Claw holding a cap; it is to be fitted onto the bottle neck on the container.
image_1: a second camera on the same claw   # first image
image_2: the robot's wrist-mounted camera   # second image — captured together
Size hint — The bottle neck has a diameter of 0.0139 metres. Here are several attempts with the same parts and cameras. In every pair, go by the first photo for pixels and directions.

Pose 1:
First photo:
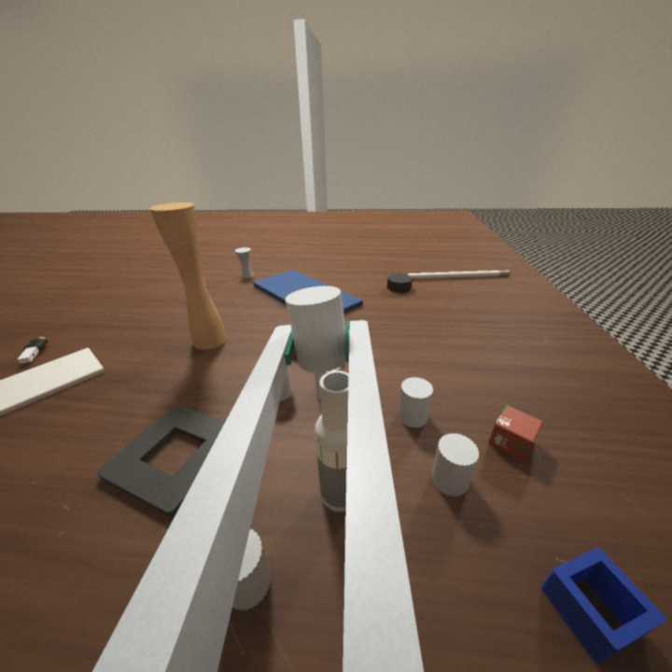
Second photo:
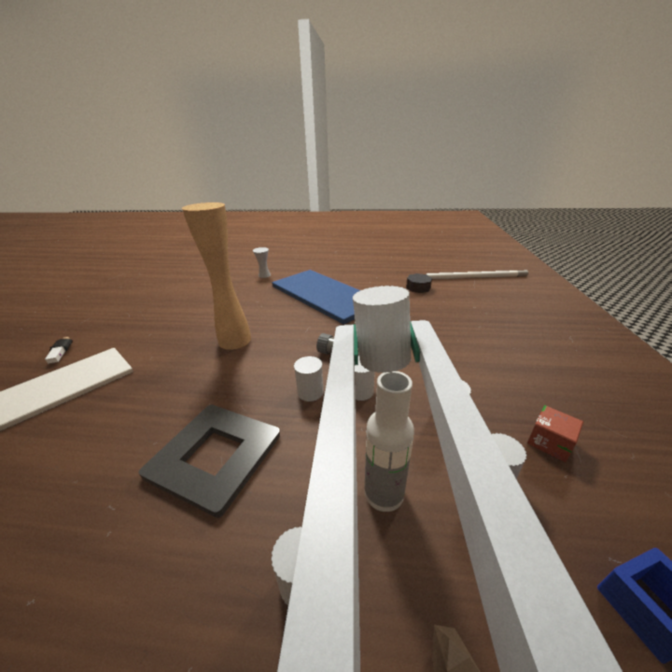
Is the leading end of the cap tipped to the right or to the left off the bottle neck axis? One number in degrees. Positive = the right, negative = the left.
5.6

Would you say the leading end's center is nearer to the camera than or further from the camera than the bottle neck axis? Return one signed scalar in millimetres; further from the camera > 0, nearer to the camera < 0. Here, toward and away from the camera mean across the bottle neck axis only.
-1.1
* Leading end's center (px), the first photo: x=323, y=359
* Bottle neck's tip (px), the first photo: x=336, y=381
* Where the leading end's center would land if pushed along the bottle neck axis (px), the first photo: x=325, y=383
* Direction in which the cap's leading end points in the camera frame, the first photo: [0.13, 0.90, 0.43]

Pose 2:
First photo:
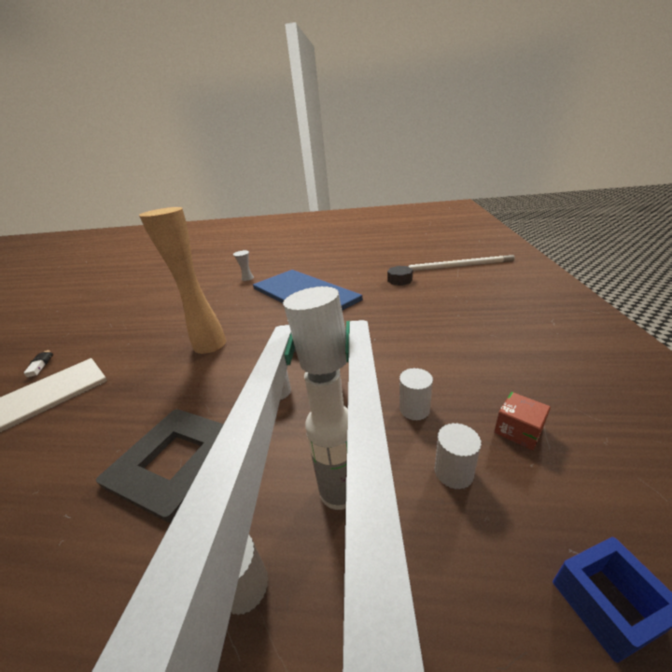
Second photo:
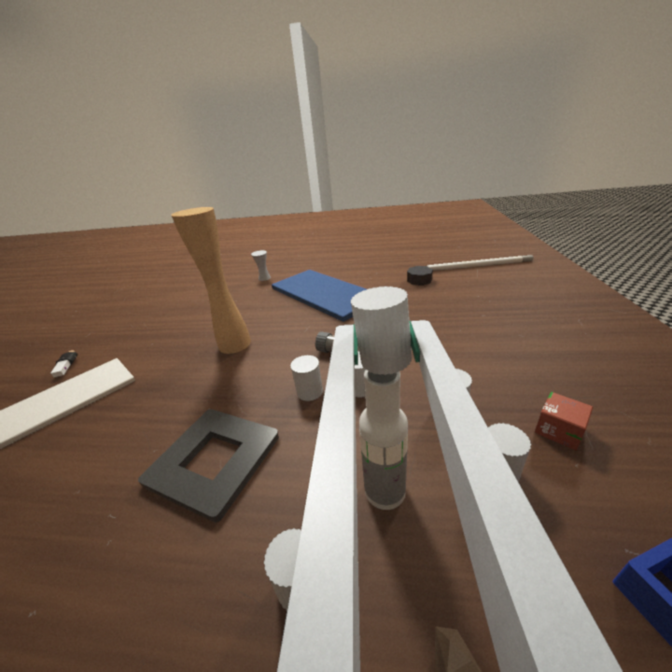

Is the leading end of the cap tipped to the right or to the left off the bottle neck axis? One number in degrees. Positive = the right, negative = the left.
4.1

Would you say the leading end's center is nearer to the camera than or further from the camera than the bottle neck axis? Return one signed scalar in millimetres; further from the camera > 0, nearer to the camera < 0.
1.1
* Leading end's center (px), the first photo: x=325, y=359
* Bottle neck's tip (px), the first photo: x=322, y=373
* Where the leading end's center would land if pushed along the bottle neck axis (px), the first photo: x=326, y=371
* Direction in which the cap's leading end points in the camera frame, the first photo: [0.17, 0.86, 0.47]

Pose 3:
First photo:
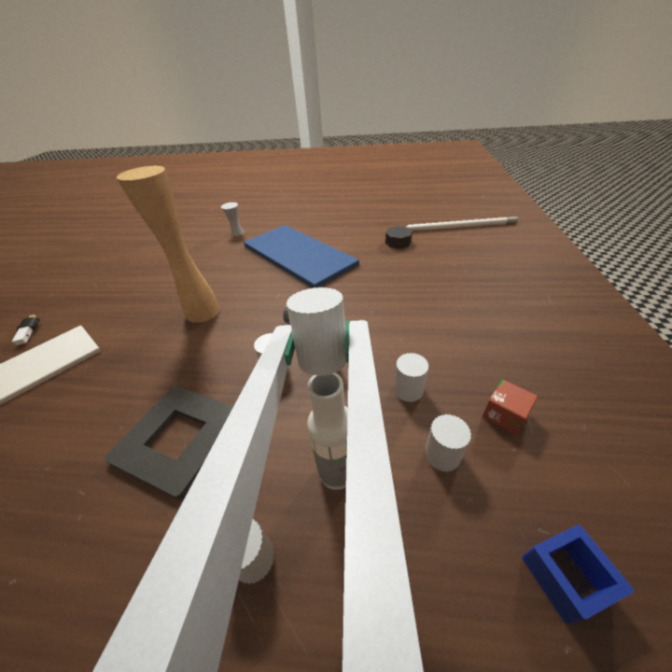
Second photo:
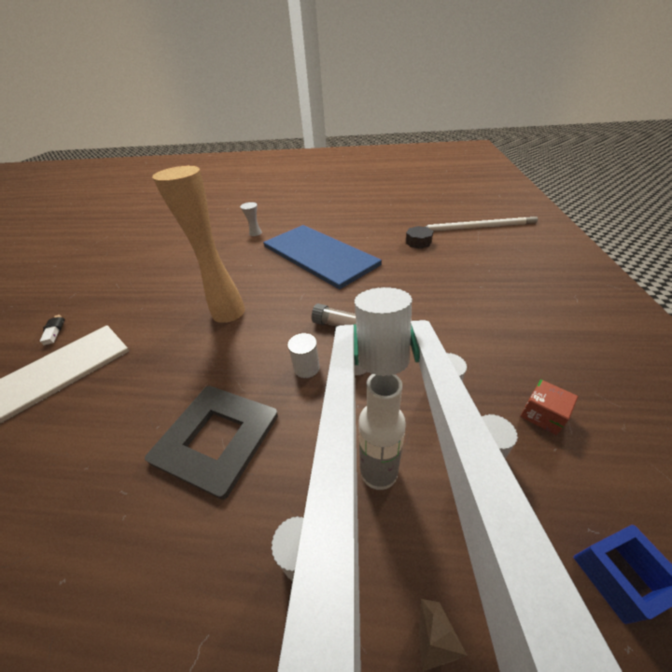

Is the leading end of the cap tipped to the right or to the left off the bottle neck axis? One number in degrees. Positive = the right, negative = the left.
0.6

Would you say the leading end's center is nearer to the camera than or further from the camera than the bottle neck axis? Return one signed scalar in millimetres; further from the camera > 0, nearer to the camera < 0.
4.5
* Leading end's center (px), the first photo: x=323, y=359
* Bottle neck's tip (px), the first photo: x=325, y=384
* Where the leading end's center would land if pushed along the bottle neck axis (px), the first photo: x=325, y=375
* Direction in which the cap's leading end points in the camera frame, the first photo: [0.10, 0.84, 0.53]

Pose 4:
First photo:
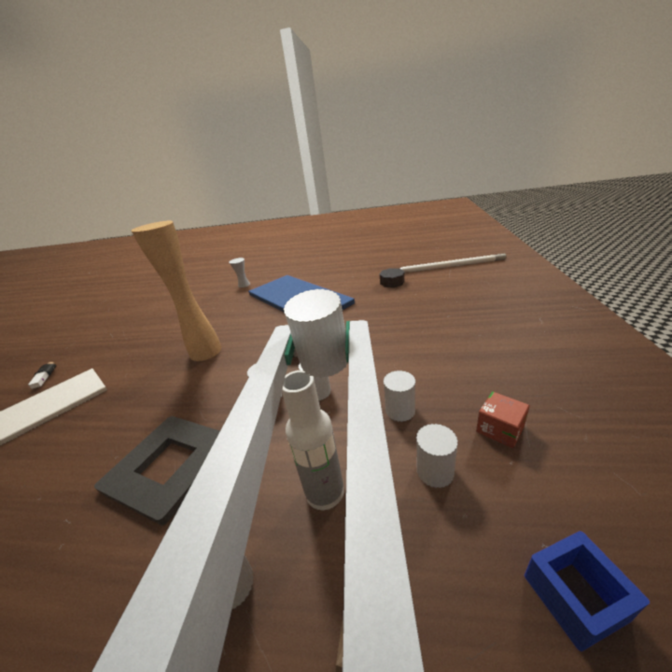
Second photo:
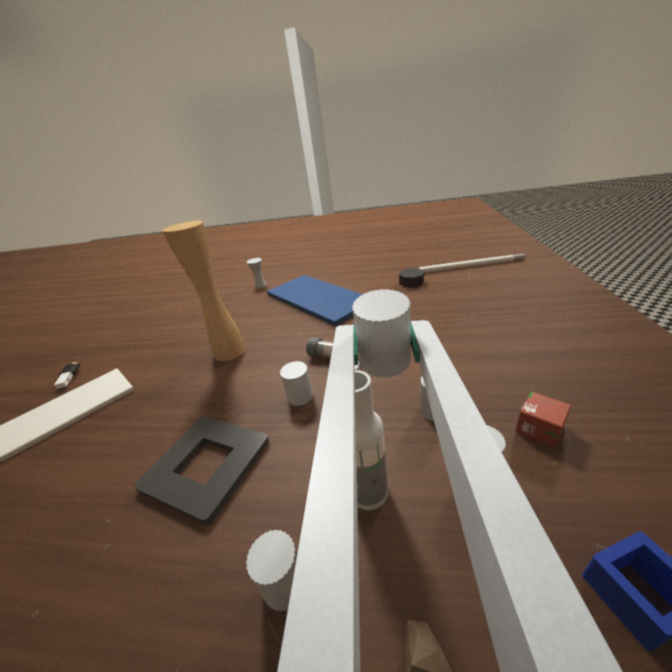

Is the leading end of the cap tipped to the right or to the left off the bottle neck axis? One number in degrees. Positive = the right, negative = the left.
2.4

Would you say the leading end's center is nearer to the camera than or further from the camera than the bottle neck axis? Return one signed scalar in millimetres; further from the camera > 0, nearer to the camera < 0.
-3.2
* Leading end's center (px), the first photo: x=325, y=359
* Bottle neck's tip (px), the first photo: x=296, y=380
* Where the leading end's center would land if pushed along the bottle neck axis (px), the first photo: x=328, y=378
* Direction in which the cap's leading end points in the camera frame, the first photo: [0.15, 0.78, 0.61]

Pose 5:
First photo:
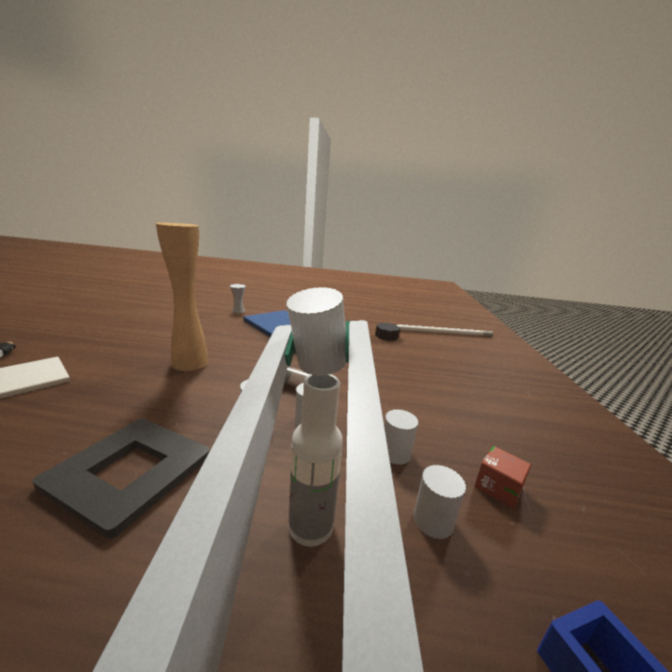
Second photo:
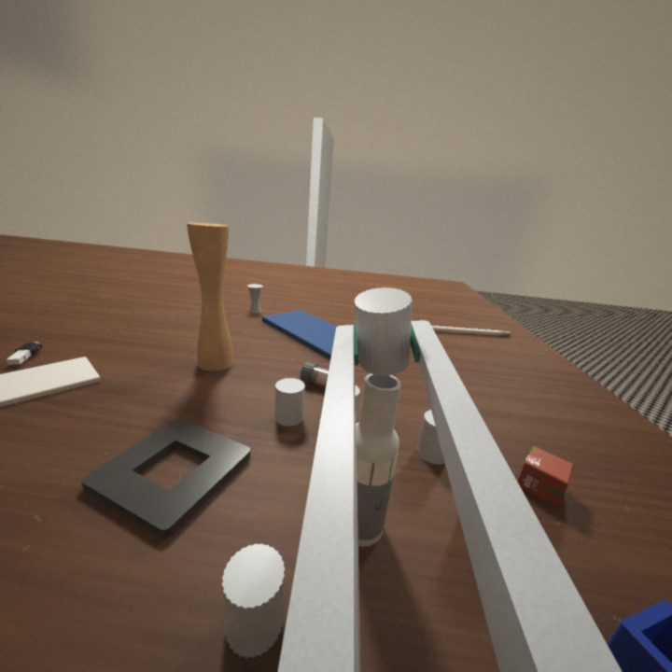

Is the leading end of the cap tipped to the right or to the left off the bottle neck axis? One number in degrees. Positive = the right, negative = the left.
10.2

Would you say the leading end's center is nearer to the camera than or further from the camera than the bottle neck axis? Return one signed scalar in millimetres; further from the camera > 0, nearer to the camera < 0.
3.2
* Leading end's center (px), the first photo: x=323, y=359
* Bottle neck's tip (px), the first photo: x=322, y=381
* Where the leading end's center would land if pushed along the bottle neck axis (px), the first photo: x=322, y=377
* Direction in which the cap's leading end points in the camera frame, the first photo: [0.10, 0.84, 0.53]

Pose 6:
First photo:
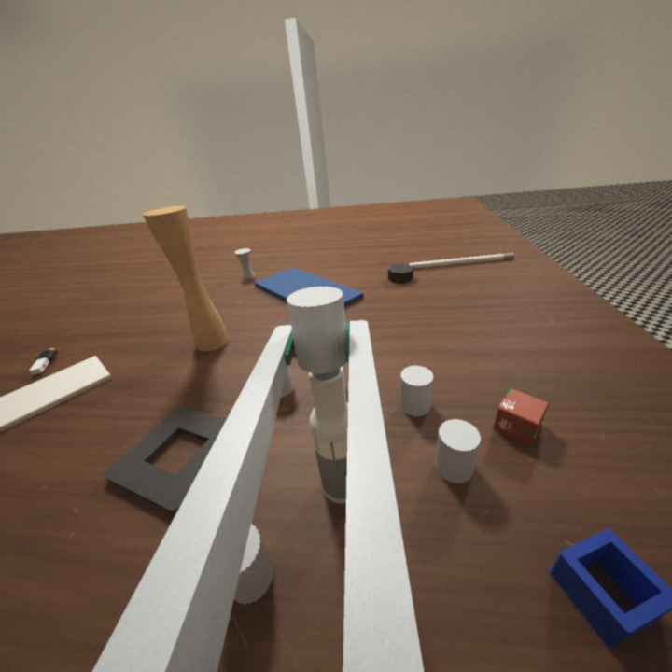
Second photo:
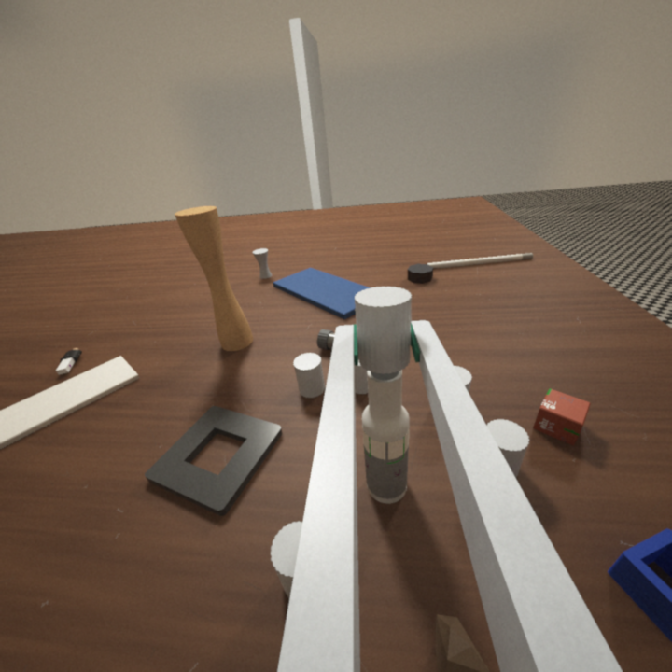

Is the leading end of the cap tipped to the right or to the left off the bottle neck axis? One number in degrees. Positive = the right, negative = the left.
-1.1

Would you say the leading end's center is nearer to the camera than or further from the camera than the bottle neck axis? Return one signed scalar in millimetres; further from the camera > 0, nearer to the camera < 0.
-1.9
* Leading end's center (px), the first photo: x=322, y=359
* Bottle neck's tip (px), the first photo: x=326, y=370
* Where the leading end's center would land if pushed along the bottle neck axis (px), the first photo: x=325, y=374
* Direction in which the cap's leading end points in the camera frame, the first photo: [0.09, 0.89, 0.46]
